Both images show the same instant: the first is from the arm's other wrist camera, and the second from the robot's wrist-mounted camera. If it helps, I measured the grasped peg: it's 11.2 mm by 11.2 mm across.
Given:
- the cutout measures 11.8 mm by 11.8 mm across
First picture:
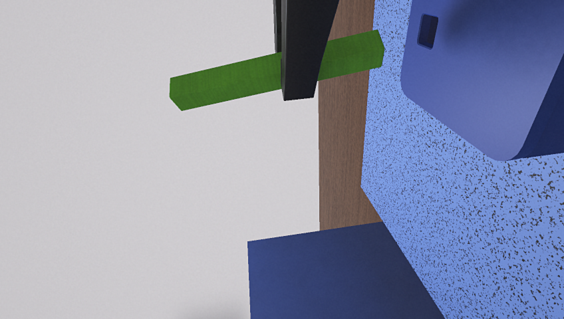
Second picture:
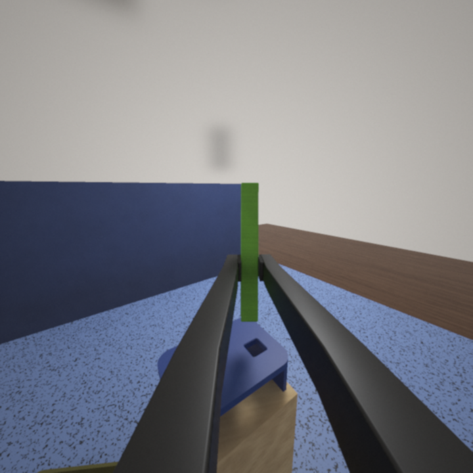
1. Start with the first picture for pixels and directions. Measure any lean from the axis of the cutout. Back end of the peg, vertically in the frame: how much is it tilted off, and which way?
7°, down
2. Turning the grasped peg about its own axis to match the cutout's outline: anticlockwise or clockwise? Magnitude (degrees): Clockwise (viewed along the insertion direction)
Anticlockwise, 32°
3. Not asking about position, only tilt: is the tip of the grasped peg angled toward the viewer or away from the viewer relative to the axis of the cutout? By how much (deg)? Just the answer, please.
Toward, 9°
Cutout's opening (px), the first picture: [426, 31]
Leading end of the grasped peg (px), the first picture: [379, 48]
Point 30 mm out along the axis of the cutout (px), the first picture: [357, 37]
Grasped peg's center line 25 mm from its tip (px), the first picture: [319, 62]
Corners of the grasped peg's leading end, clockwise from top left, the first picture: [377, 28], [385, 48], [381, 67], [374, 48]
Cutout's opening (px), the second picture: [255, 346]
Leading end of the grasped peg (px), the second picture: [248, 318]
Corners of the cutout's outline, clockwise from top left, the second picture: [243, 345], [256, 337], [267, 348], [253, 357]
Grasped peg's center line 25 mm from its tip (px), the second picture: [249, 281]
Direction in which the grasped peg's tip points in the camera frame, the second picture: [0.00, 1.00, 0.02]
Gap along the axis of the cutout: 20.8 mm
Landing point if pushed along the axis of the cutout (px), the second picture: [248, 344]
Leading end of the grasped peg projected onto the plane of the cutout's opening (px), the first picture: [427, 43]
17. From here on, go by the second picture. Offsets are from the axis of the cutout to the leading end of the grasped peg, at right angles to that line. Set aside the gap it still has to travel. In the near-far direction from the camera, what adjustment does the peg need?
Move it nearer the camera.
